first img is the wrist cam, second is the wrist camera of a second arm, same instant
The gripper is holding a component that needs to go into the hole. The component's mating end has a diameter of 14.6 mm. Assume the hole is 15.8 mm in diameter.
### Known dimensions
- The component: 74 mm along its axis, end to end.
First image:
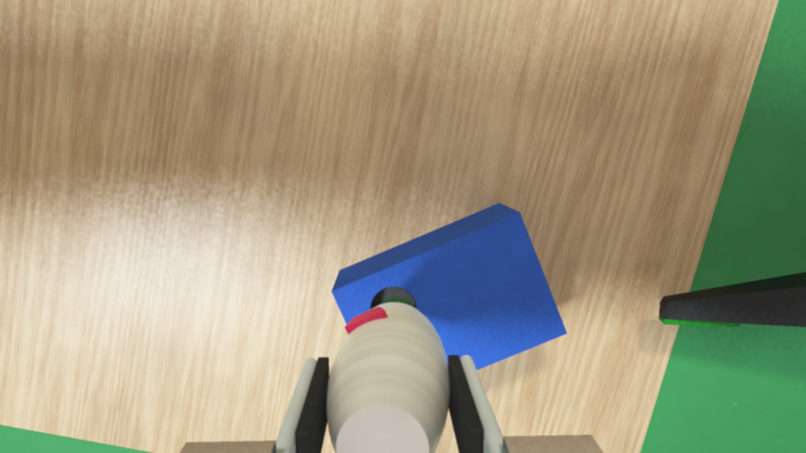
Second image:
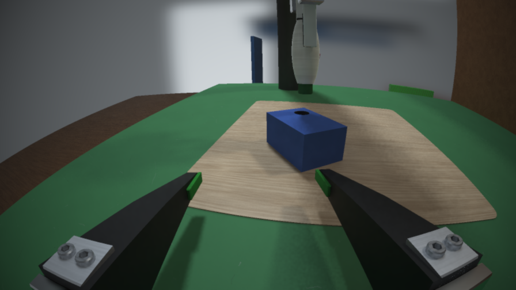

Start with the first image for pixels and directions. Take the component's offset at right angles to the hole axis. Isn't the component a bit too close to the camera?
Yes

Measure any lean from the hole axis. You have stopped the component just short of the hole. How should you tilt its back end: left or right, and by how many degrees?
Right, 3°

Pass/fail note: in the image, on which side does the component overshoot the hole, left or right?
Right

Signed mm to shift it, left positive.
1 mm

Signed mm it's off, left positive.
-1 mm
